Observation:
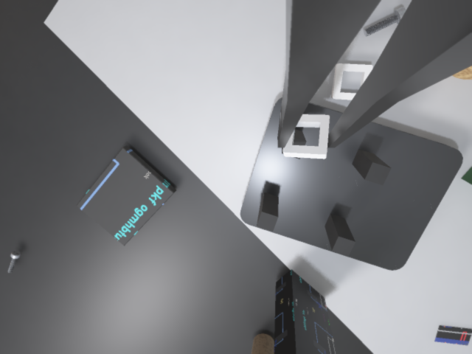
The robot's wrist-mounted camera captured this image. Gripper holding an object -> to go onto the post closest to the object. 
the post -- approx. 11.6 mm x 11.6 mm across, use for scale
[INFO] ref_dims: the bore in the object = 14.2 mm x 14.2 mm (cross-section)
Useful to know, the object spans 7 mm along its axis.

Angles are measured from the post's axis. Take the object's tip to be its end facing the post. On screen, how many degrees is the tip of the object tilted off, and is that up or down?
34.0°, down
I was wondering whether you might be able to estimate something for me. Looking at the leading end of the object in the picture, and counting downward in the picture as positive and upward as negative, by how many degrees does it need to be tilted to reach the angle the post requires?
-34.0°
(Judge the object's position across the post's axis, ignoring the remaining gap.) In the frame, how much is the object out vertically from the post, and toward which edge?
7.6 mm, toward the top edge
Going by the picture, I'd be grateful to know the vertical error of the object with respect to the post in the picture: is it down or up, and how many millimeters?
Up, 7.6 mm
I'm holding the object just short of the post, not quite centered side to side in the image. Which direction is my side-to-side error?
Rightward.
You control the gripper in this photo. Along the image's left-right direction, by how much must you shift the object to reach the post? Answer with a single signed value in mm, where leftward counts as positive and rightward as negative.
+6.1 mm
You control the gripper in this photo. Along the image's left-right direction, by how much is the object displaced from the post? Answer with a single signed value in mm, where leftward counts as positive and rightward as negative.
-6.1 mm
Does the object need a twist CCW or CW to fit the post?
It needs a 14.2° twist CW.
